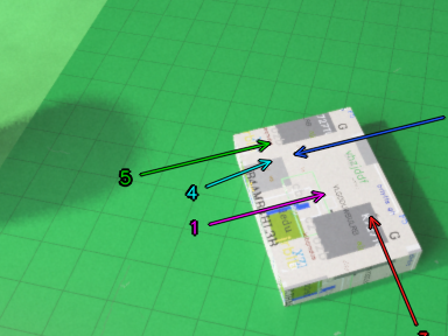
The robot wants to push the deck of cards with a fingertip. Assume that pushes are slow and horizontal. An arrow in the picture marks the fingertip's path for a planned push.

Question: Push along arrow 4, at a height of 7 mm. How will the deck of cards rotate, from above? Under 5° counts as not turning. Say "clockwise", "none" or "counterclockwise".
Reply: clockwise
